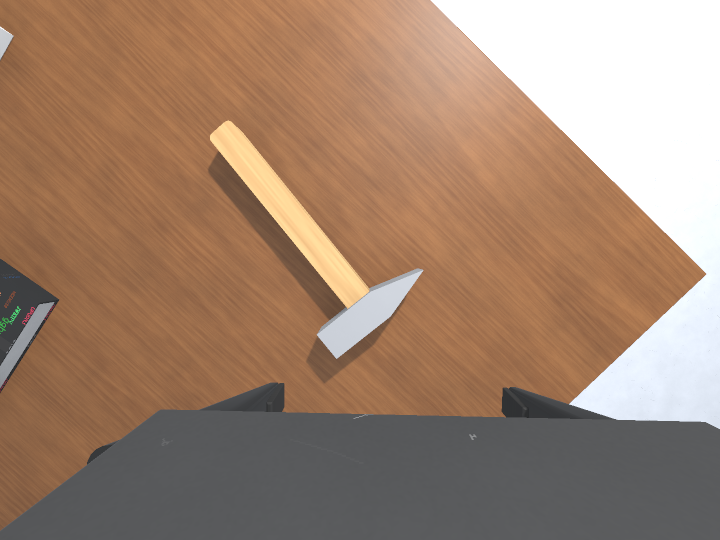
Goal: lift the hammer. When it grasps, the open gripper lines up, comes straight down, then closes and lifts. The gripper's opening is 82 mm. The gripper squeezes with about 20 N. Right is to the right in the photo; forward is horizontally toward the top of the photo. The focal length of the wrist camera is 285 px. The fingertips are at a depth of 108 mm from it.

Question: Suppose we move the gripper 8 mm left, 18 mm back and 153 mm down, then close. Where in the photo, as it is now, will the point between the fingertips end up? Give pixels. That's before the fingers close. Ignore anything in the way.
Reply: (368, 332)

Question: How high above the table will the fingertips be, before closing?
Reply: 15 mm

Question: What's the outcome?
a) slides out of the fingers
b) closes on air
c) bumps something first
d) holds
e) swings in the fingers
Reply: c
